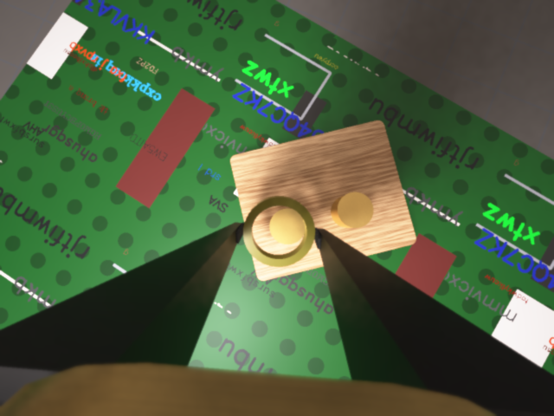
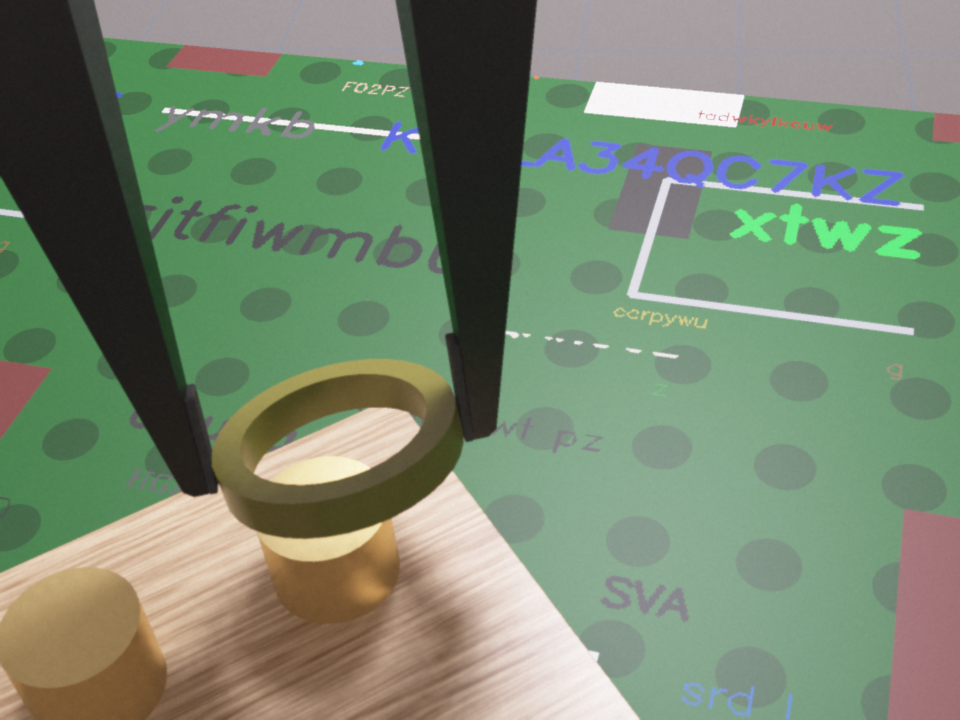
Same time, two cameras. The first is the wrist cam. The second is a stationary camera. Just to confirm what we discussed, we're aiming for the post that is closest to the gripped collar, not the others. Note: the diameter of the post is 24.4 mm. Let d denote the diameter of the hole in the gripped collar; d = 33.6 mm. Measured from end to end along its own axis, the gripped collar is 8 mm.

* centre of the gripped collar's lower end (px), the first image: [278, 229]
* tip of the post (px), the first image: [287, 226]
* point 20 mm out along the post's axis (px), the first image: [288, 226]
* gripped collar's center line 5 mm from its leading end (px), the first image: [279, 231]
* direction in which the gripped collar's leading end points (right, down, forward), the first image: [-0.04, -0.19, 0.98]
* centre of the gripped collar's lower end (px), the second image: [343, 460]
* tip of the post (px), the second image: [320, 506]
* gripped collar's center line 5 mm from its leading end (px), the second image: [336, 438]
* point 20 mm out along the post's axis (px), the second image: [302, 431]
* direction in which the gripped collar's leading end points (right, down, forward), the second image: [0.19, 0.84, 0.50]
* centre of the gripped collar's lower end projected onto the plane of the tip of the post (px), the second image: [350, 490]
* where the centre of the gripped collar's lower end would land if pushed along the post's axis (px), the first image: [278, 229]
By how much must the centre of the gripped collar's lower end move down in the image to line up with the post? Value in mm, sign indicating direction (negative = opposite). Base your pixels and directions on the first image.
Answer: -2.1
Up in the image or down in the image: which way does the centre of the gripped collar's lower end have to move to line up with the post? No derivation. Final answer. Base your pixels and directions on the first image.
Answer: up
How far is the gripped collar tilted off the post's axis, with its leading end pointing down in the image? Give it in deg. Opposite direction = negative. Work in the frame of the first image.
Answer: -14
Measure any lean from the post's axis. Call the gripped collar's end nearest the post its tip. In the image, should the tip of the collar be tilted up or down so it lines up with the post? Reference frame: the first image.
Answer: down
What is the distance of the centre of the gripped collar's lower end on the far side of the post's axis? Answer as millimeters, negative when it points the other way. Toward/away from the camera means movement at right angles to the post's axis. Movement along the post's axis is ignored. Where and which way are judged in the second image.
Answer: +2.2
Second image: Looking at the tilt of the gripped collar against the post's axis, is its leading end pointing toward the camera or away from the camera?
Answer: toward
